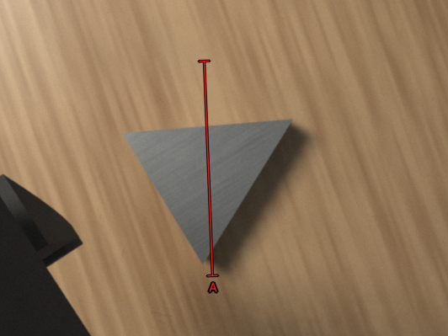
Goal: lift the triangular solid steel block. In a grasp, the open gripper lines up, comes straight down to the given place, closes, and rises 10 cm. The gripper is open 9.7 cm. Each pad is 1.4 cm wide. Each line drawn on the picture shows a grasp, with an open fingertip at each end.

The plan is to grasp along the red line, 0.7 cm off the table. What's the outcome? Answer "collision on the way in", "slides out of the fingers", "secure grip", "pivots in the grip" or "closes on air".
secure grip
